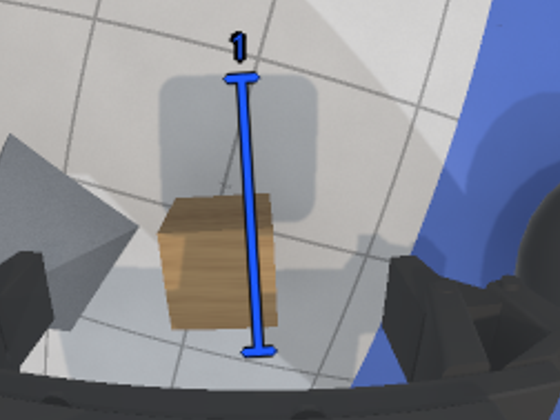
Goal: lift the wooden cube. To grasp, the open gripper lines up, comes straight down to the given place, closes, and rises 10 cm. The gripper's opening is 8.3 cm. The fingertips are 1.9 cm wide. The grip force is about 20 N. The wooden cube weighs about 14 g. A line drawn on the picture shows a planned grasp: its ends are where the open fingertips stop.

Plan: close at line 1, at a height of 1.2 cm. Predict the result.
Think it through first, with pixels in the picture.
Open fingertips: (241, 78) and (258, 351)
Way in: clear.
The fingers overlap it by 1.6 cm from their tips.
Width at the pads: 2.7 cm
Once gripped, the pads press on it head-on.
Weight: about 14 g
Center of mass: (222, 259), 0.9 cm horizontally from the middle of where it's gripped
The pads can hold that.
Answer: It's held firmly, and lifts cleanly.
